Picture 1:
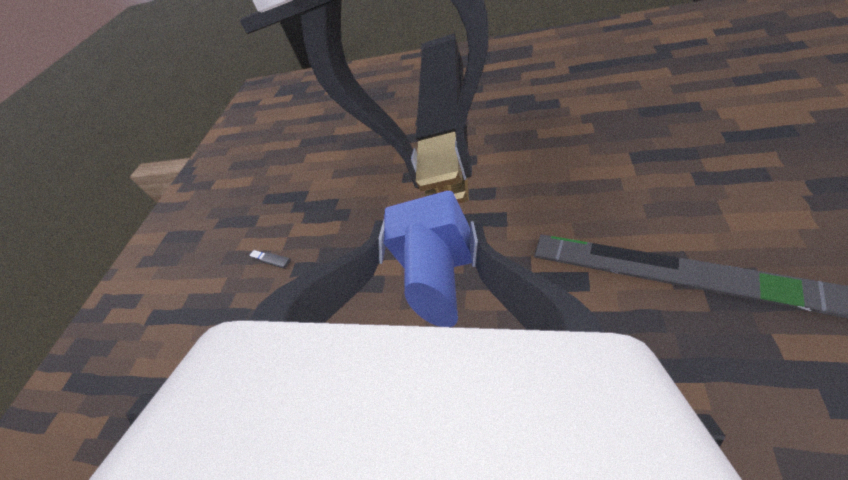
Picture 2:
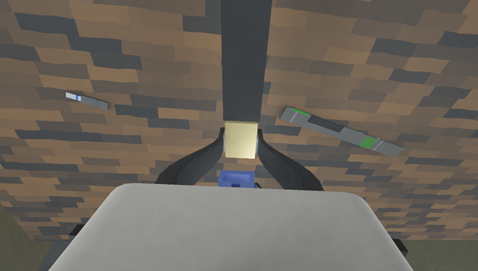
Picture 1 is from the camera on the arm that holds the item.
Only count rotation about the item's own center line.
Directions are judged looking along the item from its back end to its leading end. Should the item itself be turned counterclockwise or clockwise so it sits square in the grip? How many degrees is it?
clockwise, 21 deg
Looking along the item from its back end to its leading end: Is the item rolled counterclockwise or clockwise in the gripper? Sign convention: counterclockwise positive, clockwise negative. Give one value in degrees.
21
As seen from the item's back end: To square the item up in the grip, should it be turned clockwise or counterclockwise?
clockwise
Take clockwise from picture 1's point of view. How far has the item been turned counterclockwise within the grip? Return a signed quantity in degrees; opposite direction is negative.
21
